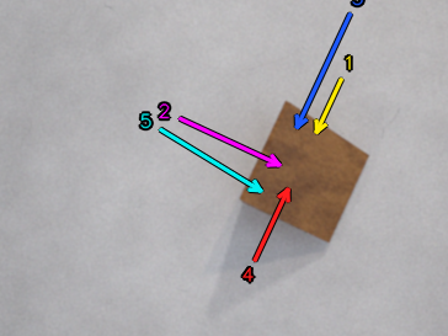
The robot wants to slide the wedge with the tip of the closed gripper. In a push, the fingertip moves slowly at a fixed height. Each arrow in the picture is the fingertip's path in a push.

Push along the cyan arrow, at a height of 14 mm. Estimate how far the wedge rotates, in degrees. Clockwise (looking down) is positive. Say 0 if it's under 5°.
-21
